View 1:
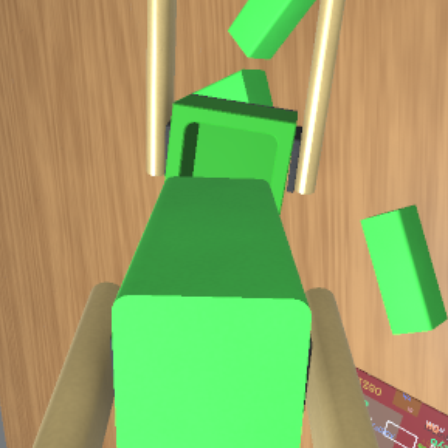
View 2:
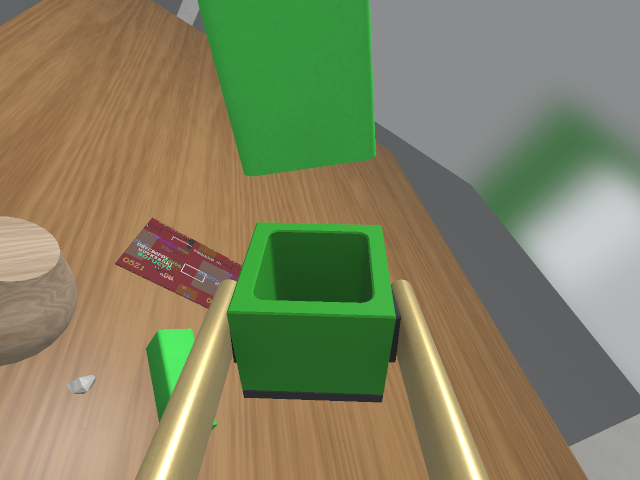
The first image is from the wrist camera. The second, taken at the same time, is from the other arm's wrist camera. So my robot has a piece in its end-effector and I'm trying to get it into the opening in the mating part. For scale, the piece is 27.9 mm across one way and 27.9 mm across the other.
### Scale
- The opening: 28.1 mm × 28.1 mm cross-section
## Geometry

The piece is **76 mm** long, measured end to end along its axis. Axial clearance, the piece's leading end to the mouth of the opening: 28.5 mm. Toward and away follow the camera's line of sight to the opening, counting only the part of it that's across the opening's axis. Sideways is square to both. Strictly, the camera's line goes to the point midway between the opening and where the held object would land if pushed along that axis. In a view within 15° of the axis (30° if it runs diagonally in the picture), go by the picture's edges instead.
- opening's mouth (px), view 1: [225, 174]
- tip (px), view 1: [216, 229]
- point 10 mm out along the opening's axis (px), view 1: [221, 181]
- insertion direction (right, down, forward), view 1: [0.11, -0.35, 0.93]
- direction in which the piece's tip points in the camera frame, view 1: [-0.01, -0.35, 0.94]
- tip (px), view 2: [307, 142]
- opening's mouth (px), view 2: [315, 261]
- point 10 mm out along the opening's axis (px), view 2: [315, 229]
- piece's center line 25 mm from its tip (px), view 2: [288, 18]
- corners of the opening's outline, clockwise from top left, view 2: [269, 230], [367, 232], [373, 301], [250, 298]
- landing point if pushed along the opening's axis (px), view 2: [309, 242]
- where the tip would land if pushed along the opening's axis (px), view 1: [228, 201]

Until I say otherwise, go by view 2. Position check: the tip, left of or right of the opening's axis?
left

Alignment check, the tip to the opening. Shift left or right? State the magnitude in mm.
right, 1.5 mm

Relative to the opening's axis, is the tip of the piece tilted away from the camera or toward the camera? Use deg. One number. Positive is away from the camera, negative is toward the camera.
+0.7

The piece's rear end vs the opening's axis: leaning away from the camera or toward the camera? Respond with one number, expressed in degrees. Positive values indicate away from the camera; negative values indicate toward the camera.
-0.7

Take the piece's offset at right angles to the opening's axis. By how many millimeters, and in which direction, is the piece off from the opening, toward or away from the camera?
8.5 mm away from the camera

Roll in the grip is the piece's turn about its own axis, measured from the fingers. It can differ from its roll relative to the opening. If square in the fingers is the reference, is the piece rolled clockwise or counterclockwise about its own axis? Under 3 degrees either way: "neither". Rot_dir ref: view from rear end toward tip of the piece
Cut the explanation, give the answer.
neither

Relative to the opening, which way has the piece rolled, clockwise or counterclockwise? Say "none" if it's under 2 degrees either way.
counterclockwise

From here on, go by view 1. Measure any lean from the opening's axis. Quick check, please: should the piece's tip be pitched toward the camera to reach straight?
Yes

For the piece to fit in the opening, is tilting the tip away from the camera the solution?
No
